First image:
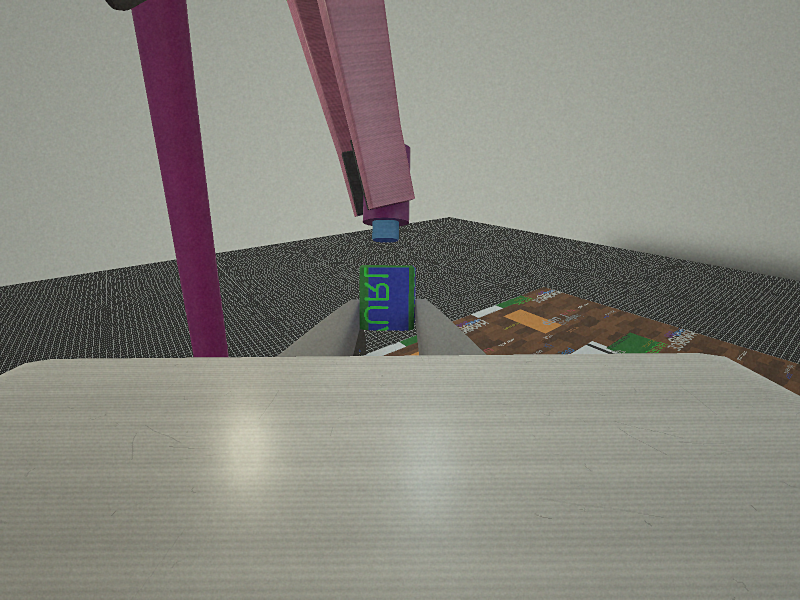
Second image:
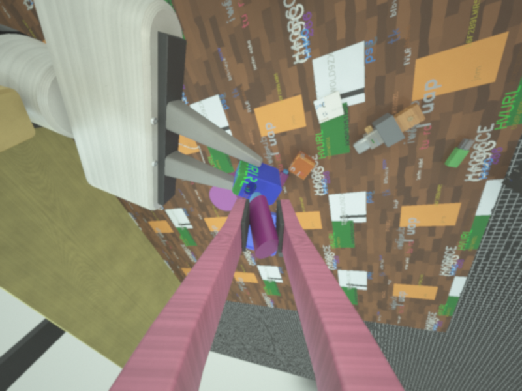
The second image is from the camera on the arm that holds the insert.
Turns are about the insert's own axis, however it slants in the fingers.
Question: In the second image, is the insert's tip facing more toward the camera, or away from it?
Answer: Away

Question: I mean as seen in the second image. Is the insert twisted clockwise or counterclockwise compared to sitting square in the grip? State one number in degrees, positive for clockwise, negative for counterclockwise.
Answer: 23.4
